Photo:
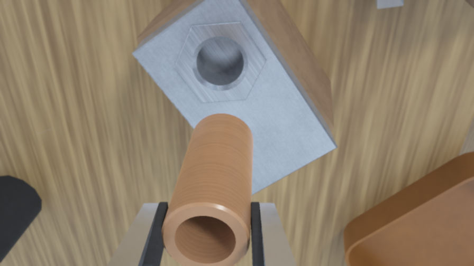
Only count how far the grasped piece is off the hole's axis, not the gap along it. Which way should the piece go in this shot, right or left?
It should go left.

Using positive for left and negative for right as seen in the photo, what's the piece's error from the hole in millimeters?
-4 mm

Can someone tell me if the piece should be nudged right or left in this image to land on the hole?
It should be nudged left.

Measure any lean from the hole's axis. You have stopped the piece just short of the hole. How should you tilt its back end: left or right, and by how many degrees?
Right, 3°

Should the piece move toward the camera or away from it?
toward

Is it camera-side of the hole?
No.

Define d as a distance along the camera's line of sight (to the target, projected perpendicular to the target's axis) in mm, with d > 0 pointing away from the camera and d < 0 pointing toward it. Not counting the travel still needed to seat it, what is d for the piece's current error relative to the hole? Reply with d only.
9
